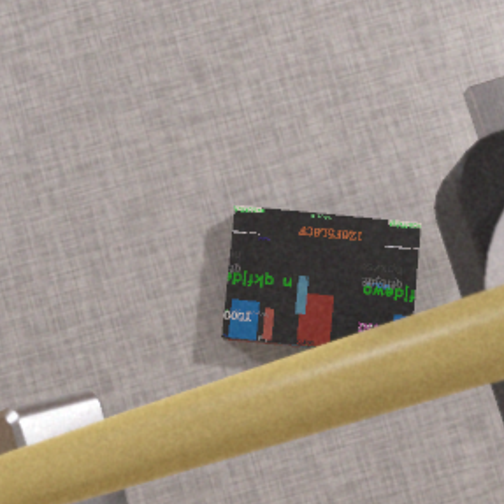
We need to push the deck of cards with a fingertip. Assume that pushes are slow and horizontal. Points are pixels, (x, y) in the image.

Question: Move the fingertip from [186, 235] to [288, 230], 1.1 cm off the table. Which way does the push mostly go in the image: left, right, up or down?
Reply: right

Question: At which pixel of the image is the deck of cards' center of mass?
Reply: [320, 282]

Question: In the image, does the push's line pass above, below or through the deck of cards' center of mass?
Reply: Above it

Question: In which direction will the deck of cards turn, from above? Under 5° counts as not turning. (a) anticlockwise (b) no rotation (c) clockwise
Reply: c
